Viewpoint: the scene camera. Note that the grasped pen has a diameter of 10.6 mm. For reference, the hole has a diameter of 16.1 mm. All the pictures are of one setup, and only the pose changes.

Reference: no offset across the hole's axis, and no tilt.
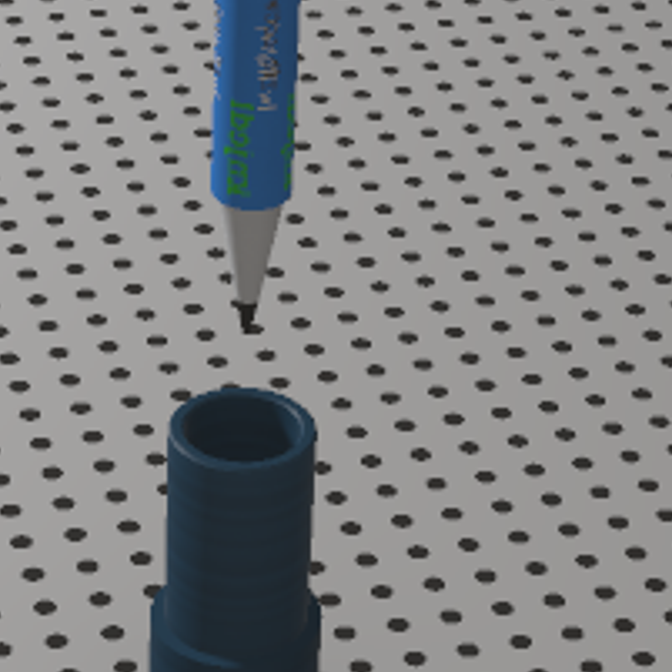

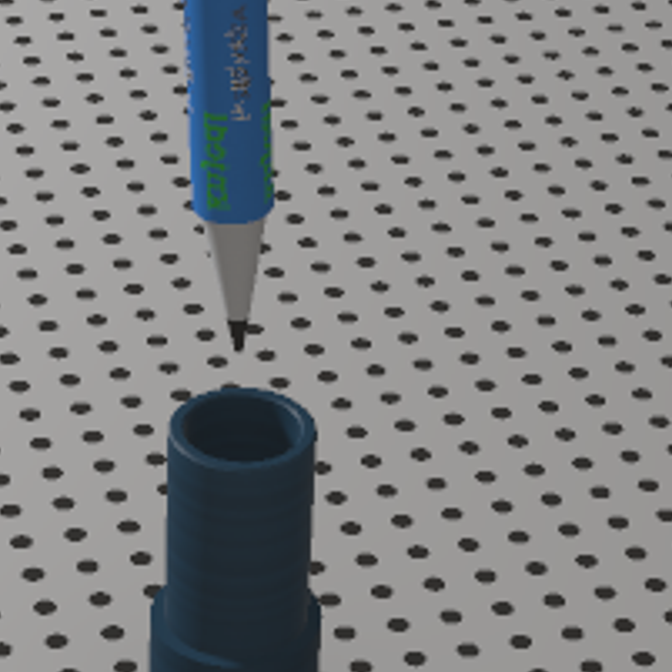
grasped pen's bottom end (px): (238, 350)

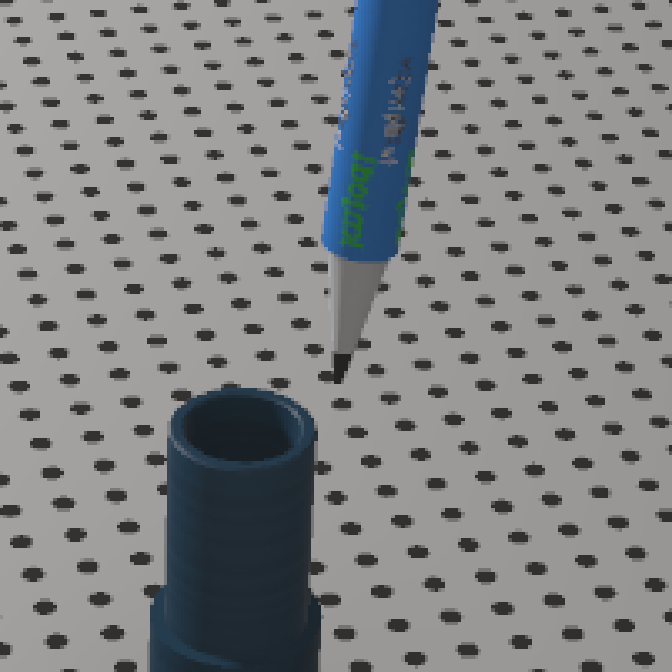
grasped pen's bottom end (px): (338, 383)
